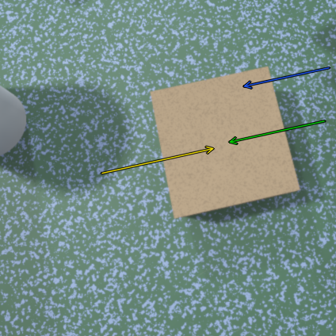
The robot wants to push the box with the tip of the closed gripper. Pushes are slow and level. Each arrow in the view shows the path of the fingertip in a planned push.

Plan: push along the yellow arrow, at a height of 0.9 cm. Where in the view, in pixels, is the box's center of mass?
[224, 145]

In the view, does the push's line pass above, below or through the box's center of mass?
Through it

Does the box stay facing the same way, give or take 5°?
Yes.
